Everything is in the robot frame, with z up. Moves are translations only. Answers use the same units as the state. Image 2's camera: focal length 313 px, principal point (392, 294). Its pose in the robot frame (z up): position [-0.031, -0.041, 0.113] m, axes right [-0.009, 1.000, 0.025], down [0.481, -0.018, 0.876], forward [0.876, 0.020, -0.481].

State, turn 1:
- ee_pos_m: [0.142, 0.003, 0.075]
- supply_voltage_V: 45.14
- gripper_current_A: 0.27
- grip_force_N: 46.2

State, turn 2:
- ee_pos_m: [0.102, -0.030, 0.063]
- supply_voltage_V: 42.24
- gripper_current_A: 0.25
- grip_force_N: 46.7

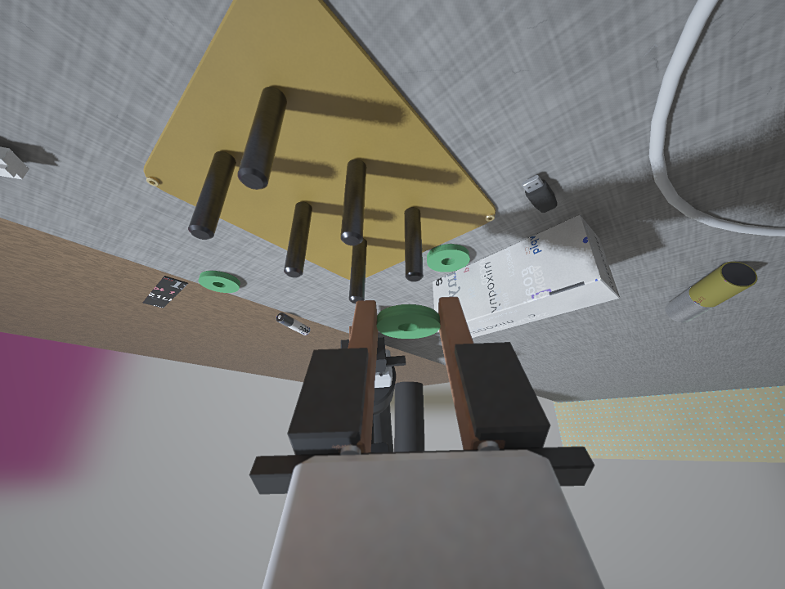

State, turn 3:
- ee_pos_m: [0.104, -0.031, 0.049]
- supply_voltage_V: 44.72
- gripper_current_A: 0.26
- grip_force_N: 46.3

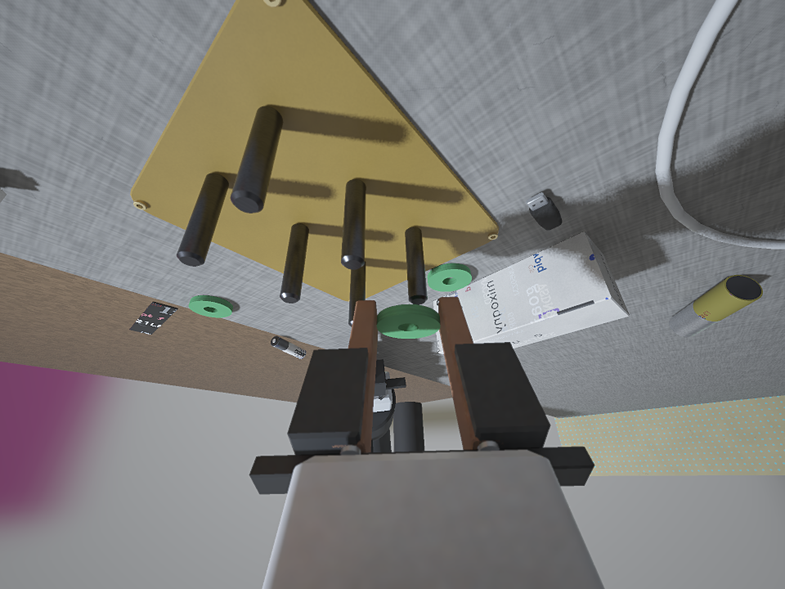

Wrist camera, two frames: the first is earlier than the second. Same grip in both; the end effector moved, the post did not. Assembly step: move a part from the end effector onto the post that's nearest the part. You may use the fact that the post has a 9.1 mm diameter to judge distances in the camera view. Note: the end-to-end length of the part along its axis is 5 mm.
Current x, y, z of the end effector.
[0.104, -0.031, 0.049]
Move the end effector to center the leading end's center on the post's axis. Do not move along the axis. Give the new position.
[0.102, -0.026, 0.049]
